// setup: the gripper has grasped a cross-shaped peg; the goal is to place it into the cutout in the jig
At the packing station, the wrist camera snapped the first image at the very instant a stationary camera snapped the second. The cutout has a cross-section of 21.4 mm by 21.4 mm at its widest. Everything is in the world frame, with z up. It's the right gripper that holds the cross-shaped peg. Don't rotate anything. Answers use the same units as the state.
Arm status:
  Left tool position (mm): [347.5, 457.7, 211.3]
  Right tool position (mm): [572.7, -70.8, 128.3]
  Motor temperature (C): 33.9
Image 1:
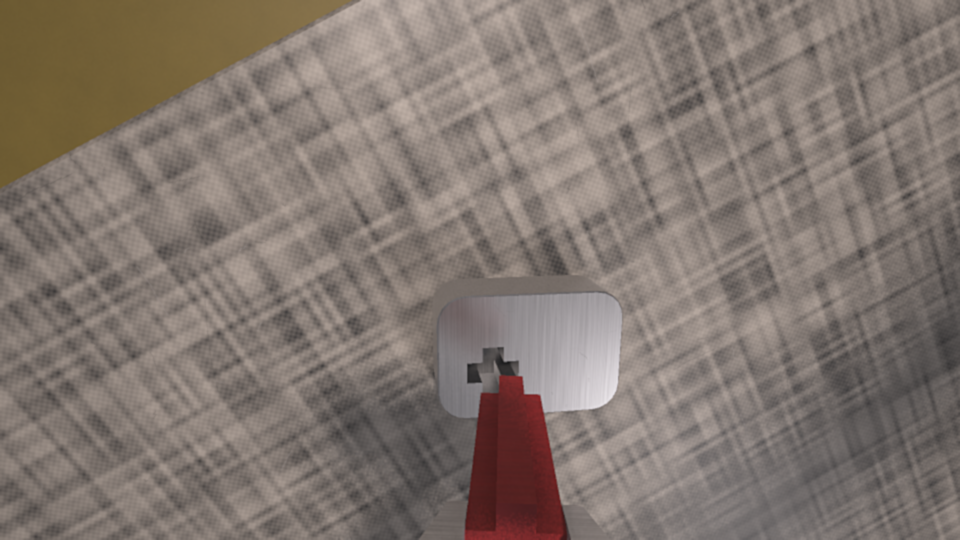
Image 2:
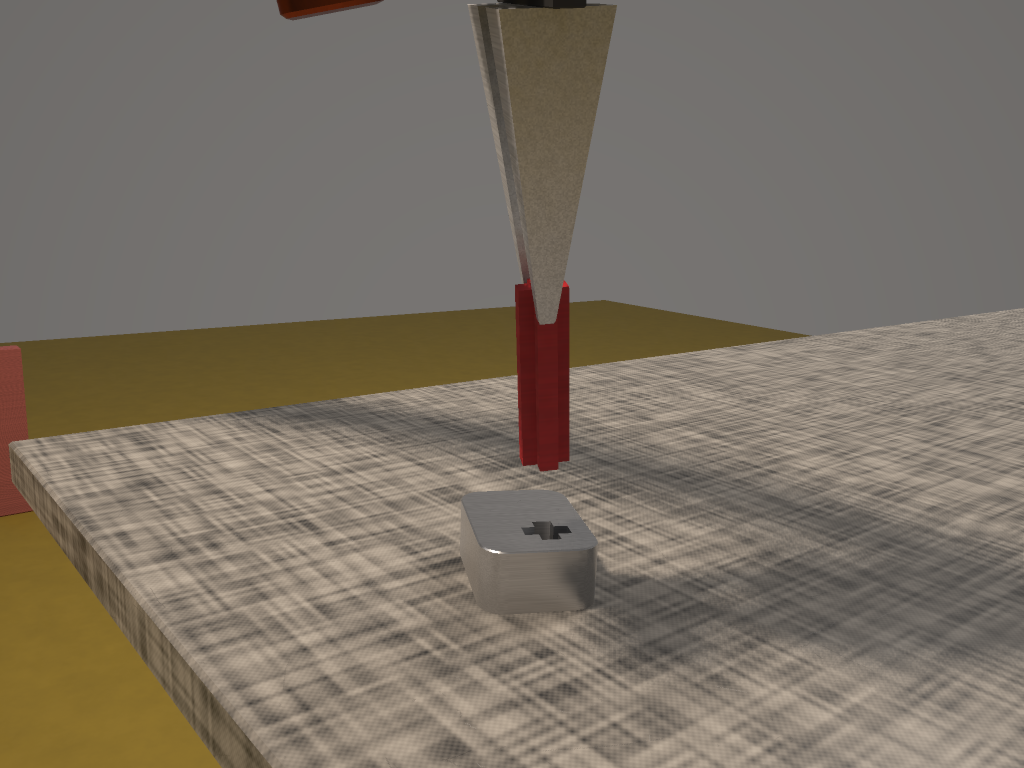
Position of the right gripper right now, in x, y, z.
[572.7, -70.8, 128.3]

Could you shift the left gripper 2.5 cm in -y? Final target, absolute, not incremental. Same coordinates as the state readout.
[347.5, 432.7, 211.3]

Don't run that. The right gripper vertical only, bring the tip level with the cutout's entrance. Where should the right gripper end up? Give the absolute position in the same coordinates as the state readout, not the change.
[572.7, -70.8, 95.0]
